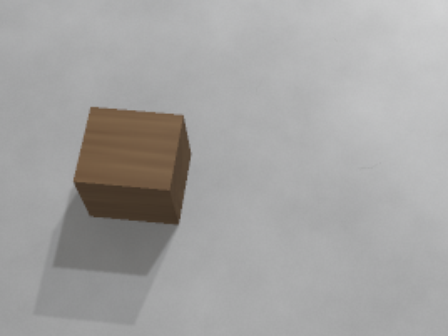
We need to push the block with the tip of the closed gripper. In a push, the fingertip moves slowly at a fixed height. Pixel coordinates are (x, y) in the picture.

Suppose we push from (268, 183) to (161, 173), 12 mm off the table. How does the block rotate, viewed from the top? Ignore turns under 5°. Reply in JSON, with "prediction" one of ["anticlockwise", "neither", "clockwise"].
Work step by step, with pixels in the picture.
In the picture, it goes mostly left.
The center of mass is at (135, 166). Projected to the push's height, it's at (136, 171).
The push's line passes through the center of mass.
Pushing left, through the center of mass, slides it with almost no turn.
Answer: {"prediction": "neither"}
